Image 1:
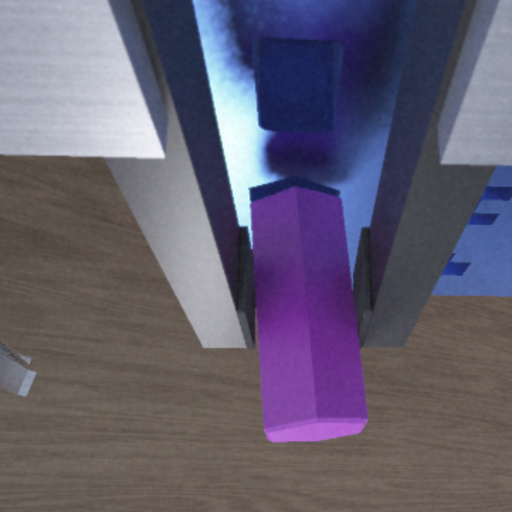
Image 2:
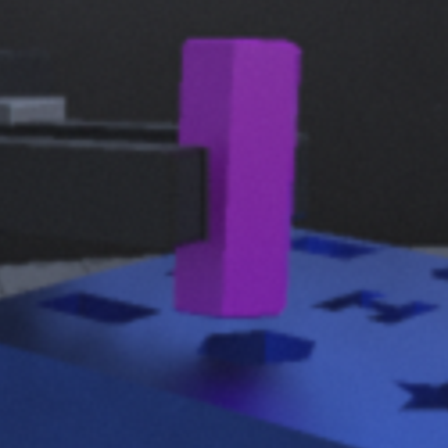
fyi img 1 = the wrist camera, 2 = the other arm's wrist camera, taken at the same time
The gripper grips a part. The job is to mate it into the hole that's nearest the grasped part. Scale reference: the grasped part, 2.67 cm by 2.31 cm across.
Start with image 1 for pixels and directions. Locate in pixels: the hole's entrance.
(294,201)
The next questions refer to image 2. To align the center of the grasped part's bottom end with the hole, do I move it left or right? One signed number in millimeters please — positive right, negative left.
+5.7
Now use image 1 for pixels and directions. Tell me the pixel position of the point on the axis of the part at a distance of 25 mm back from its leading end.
(304,299)
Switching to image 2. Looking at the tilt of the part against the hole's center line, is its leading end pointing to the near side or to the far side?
near side
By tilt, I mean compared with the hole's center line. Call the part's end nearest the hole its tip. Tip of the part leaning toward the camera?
Yes
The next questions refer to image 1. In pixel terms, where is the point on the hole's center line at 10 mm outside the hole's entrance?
(294,234)
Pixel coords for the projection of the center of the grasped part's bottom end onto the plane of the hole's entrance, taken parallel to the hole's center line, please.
(296,188)
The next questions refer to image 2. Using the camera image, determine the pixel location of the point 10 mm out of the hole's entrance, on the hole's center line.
(258,302)
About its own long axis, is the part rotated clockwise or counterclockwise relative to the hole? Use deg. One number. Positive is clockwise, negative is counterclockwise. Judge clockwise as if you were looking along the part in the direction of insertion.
-1
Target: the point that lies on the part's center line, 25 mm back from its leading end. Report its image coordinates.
(235,196)
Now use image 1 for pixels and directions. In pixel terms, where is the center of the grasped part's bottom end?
(296,211)
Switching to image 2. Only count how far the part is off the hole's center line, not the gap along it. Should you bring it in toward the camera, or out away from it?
In toward the camera
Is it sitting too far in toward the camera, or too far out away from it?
Too far out away from it
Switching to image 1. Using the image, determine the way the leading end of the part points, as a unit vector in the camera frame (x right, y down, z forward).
[-0.11, -0.93, 0.34]
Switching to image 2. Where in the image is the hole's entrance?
(256,346)
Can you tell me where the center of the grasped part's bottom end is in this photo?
(231,310)
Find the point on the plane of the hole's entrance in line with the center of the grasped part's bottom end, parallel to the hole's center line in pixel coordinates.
(230,339)
